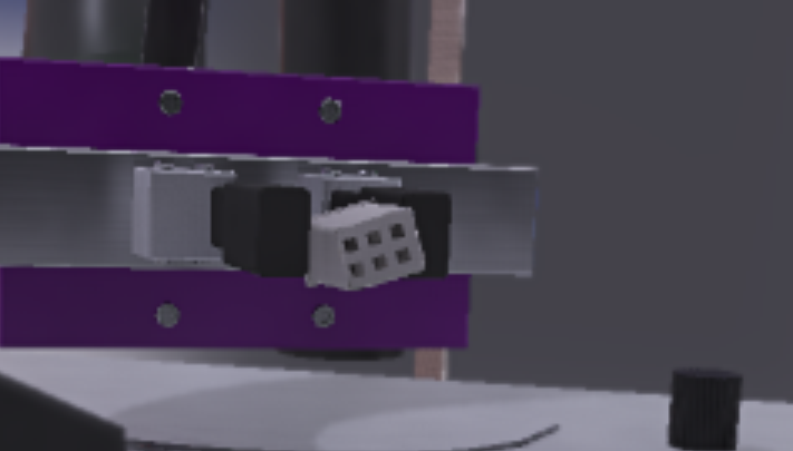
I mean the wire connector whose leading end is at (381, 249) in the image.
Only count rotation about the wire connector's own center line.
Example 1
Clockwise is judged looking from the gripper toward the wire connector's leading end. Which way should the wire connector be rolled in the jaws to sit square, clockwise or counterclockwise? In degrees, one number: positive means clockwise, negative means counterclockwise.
-17
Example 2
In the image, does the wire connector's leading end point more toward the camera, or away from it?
Toward
